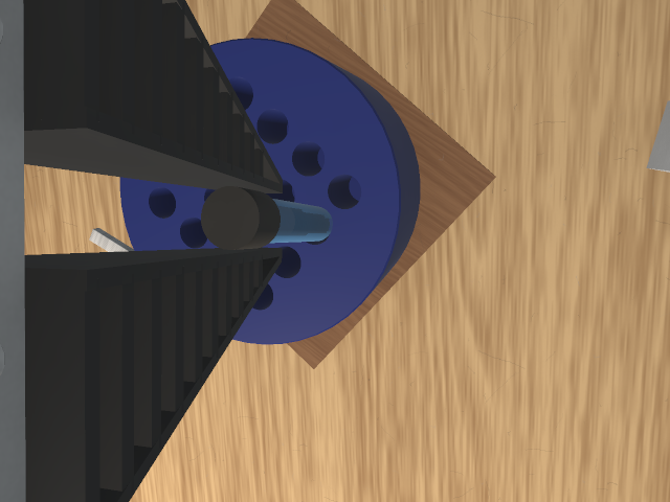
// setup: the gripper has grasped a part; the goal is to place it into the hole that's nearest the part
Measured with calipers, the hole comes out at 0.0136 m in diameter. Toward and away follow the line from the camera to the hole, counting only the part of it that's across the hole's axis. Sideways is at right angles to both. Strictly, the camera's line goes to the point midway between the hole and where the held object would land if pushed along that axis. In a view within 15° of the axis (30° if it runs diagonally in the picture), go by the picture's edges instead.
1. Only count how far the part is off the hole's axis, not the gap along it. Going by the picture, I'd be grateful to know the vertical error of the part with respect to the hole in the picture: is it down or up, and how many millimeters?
Up, 1.1 mm

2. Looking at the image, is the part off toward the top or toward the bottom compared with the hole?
It's off toward the top of the image.

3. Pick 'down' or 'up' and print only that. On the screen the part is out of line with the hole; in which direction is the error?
up

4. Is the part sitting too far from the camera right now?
No

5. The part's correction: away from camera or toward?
Away from the camera.

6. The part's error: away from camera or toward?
Toward the camera.

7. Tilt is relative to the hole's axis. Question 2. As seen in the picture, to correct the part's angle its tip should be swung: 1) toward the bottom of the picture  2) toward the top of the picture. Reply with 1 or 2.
2

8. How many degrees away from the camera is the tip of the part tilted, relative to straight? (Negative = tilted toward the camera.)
5°

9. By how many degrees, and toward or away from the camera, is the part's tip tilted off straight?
5 degrees, away from the camera.
